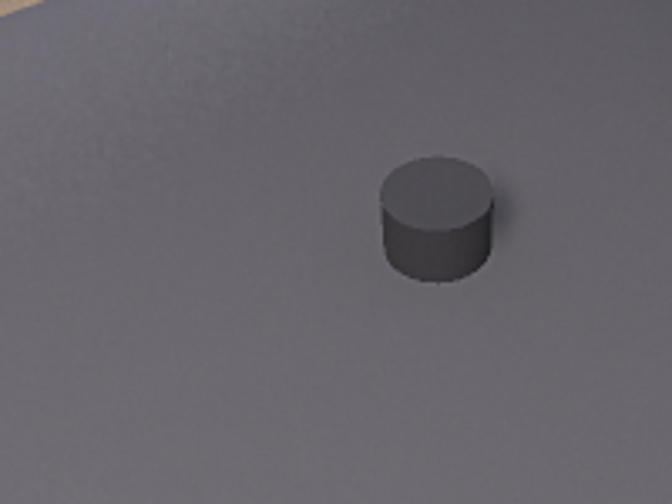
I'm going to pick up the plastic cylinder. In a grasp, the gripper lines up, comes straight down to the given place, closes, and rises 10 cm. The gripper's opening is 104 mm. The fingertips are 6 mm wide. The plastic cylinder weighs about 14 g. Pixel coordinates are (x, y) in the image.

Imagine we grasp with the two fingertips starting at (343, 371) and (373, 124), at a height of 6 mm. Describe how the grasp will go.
The fingers miss it, and close on air.
